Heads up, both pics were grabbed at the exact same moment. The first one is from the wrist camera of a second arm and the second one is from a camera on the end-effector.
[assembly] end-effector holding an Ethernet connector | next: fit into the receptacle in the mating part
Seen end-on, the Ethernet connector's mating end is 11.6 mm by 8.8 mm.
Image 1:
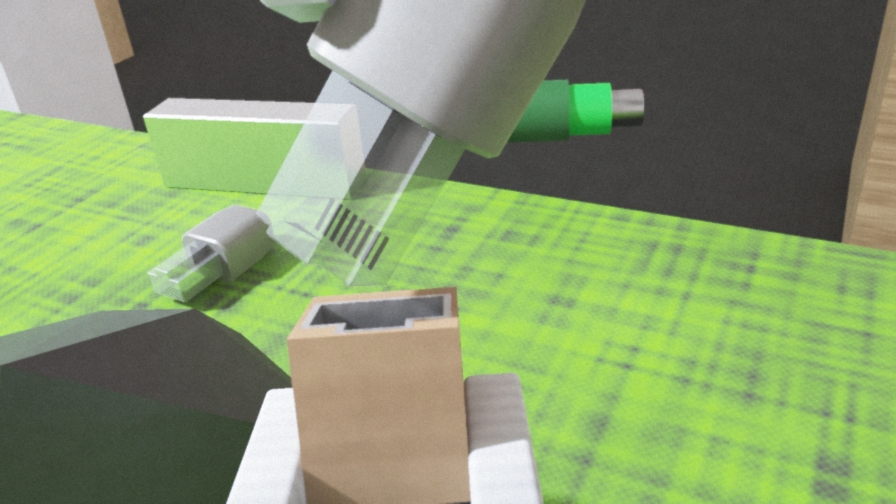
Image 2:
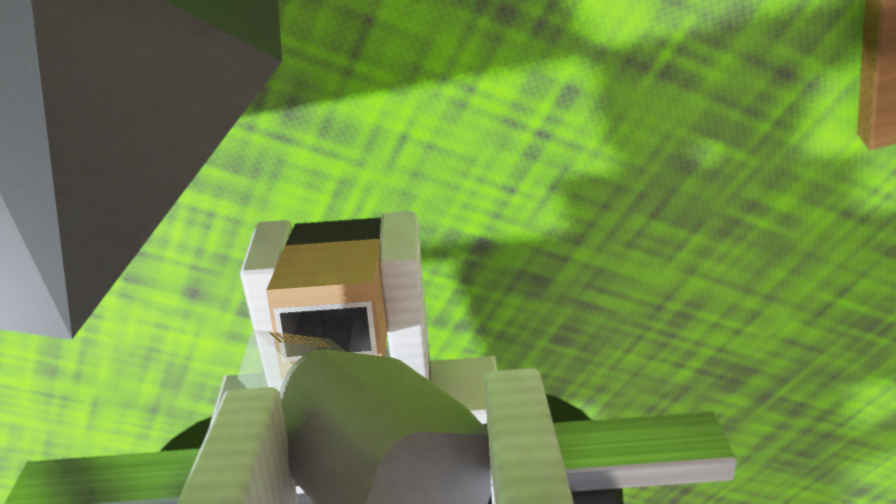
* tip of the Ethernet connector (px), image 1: [320, 252]
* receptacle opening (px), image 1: [379, 310]
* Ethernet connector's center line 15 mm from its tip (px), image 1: [401, 107]
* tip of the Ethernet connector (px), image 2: [284, 357]
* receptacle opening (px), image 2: [326, 331]
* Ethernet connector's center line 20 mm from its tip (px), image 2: [361, 426]
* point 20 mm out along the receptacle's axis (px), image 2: [306, 415]
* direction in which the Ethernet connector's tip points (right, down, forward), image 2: [-0.59, -0.28, 0.76]
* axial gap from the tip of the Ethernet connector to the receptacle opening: 6 mm
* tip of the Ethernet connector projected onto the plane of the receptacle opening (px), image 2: [291, 335]
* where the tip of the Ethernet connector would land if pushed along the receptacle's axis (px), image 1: [327, 314]
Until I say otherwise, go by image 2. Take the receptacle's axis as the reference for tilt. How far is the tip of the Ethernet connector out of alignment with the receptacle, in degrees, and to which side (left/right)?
32 degrees, left
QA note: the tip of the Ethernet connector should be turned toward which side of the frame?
Right
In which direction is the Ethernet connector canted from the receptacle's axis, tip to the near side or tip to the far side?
far side
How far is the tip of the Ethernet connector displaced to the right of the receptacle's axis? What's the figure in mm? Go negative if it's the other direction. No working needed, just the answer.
-4
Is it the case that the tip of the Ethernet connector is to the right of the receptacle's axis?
no
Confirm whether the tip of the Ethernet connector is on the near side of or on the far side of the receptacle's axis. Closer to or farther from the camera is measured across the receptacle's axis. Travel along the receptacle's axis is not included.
far side
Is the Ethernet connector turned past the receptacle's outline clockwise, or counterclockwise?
clockwise
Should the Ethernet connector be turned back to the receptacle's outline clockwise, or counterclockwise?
counterclockwise
